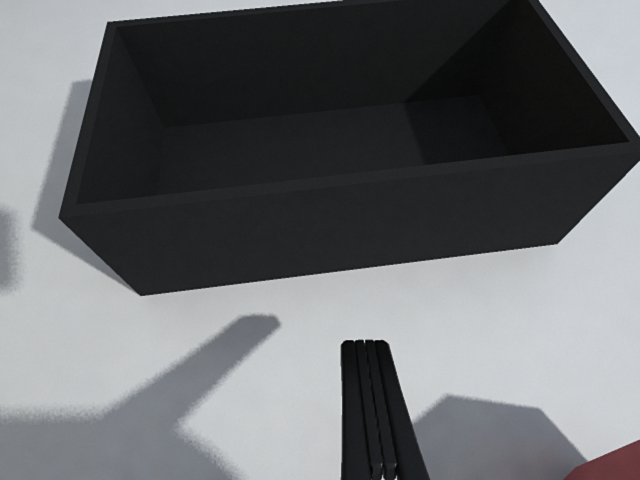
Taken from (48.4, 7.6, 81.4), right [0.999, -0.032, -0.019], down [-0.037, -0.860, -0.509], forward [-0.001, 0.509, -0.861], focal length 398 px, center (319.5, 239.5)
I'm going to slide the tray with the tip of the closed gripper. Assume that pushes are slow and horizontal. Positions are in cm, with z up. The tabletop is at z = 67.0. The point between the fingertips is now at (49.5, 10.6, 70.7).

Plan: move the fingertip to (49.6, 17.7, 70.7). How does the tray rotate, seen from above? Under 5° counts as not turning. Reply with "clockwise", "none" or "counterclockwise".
none

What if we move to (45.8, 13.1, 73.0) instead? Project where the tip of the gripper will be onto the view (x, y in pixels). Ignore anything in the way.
(217, 228)

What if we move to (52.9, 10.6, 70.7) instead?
(492, 340)
